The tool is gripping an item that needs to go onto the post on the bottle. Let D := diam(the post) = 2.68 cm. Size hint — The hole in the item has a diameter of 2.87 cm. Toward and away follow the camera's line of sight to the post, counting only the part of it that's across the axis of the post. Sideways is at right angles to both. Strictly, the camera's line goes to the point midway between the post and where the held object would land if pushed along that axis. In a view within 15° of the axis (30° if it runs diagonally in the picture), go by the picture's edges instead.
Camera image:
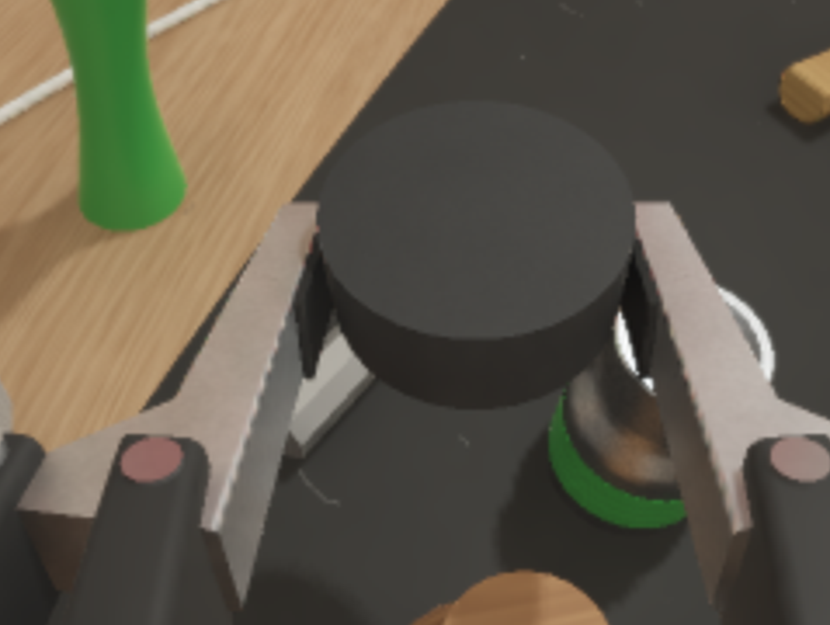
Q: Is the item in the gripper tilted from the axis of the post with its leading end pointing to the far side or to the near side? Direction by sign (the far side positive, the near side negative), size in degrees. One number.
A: 6.2
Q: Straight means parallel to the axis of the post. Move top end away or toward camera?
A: away
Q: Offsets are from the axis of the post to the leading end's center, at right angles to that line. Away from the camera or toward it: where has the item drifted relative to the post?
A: Toward it
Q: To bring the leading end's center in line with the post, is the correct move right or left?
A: Right
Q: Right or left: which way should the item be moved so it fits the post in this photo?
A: right
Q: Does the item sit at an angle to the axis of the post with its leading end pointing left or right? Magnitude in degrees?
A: 6.4° right
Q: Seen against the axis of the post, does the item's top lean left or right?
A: Left
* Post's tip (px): (697, 340)
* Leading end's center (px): (476, 285)
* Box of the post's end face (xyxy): [618, 277, 772, 411]
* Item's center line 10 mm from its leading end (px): (476, 228)
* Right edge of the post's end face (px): (771, 371)
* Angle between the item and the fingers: 68.6°
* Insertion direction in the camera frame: [-0.14, 0.69, 0.71]
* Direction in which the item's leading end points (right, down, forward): [0.00, 0.66, 0.75]
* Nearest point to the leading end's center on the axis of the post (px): (754, 237)
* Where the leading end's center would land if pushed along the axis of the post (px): (451, 393)
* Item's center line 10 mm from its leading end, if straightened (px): (489, 225)
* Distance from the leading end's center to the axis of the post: 40 mm
